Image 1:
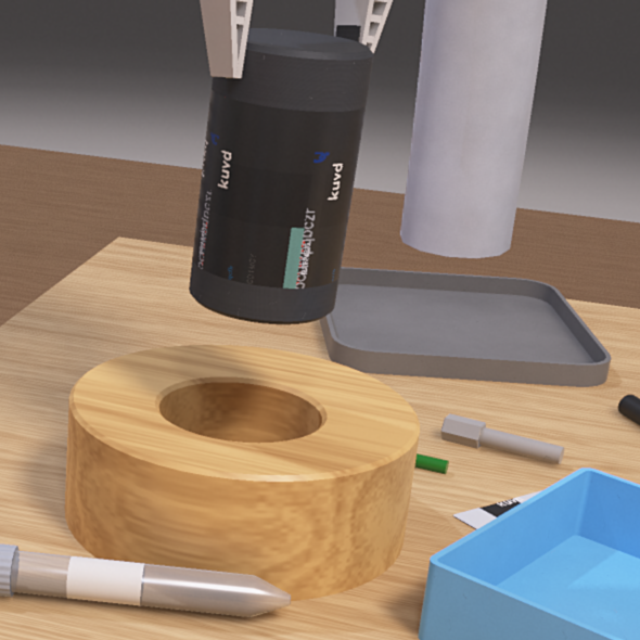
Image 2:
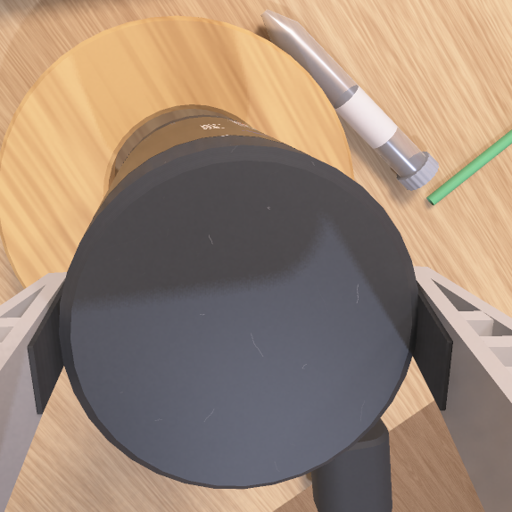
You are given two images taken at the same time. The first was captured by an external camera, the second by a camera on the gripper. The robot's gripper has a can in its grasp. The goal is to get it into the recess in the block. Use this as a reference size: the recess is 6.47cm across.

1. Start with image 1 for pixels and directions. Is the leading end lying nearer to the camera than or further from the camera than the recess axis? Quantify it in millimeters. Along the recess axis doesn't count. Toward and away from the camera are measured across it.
Nearer, 4.4 mm
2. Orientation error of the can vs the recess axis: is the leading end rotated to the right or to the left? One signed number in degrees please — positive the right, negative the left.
-2
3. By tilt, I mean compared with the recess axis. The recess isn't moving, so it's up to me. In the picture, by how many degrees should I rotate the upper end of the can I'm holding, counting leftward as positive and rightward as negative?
2°
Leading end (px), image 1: [260, 301]
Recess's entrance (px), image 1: [240, 407]
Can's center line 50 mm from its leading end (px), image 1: [278, 171]
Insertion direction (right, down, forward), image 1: [-0.05, 0.92, 0.38]
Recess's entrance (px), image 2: [192, 193]
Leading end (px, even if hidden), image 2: [203, 204]
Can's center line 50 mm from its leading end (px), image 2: [217, 247]
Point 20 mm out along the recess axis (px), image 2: [196, 205]
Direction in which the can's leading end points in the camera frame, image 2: [-0.08, -0.17, 0.98]
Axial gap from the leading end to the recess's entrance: 45.9 mm
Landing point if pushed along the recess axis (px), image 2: [193, 178]
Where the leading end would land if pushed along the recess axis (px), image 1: [250, 413]
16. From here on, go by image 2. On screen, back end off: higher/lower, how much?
Higher, 2°
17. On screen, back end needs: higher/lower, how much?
Lower, 2°
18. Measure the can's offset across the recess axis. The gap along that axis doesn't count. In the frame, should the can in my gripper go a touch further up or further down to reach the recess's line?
down
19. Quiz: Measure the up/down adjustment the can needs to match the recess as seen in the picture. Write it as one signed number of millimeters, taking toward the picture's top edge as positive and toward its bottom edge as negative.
-5.9 mm
